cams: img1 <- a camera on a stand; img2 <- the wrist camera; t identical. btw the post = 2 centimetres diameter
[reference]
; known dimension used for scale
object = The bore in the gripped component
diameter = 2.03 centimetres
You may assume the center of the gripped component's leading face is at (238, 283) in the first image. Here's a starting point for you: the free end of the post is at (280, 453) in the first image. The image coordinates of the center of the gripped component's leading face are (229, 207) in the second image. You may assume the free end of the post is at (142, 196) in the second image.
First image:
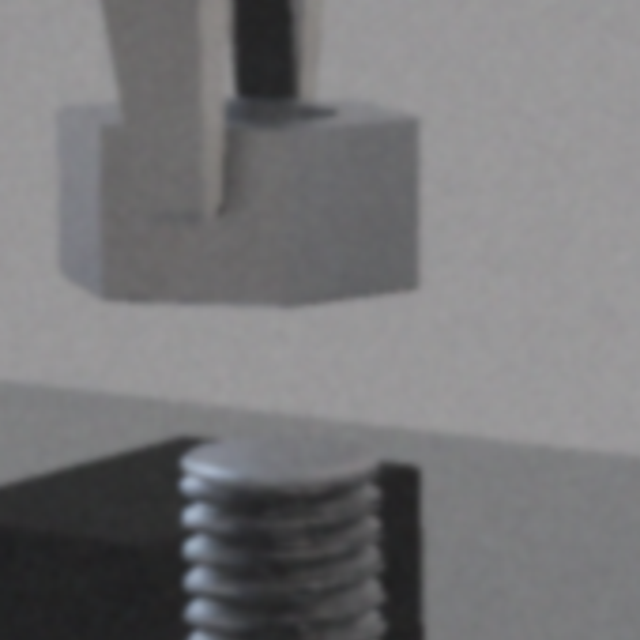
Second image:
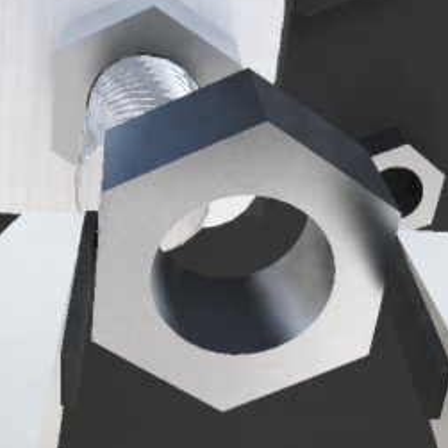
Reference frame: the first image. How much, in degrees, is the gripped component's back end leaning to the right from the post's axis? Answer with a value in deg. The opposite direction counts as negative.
1
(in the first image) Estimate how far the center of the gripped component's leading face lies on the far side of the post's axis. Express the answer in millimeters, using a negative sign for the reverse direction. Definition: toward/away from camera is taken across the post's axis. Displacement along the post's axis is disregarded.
12
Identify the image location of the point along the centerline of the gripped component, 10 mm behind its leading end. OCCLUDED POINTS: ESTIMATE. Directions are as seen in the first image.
(237, 182)
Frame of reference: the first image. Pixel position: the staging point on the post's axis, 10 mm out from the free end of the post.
(278, 353)
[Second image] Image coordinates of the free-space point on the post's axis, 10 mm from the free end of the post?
(142, 229)
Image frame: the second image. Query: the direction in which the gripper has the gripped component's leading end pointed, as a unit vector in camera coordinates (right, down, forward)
[-0.01, -0.47, 0.88]
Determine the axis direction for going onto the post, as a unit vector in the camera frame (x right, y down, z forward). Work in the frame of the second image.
[0.01, -0.45, 0.89]
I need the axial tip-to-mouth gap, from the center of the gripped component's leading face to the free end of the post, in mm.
15
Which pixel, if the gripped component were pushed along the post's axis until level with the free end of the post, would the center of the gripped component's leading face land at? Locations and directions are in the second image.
(221, 159)
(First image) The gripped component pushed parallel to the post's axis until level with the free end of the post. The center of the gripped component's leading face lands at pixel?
(243, 431)
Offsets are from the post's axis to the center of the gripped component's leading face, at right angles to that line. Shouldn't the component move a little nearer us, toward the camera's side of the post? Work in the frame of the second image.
No
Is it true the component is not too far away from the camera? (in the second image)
Yes
